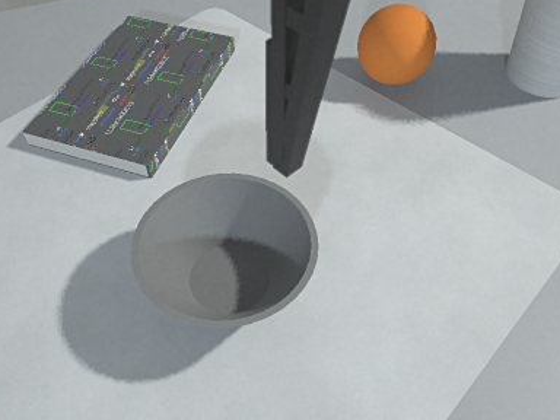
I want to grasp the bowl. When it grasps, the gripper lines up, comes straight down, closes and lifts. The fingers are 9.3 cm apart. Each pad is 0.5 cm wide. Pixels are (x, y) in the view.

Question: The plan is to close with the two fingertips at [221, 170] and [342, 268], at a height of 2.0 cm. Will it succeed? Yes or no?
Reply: No
